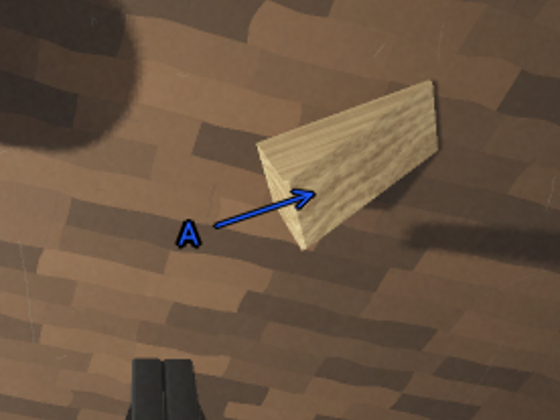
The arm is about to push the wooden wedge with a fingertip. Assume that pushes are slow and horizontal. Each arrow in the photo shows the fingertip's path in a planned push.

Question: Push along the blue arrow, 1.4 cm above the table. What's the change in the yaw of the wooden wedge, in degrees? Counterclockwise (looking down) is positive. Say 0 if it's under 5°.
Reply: 25
